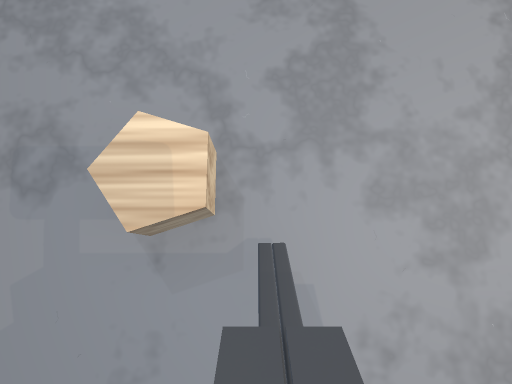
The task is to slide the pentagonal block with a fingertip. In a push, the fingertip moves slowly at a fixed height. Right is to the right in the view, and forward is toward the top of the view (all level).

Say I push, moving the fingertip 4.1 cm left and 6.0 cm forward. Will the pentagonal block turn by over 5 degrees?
Yes

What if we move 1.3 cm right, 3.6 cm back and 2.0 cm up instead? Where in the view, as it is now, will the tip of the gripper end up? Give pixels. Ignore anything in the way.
(304, 338)

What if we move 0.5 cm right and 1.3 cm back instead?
(282, 277)

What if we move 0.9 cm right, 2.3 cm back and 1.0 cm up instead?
(292, 301)
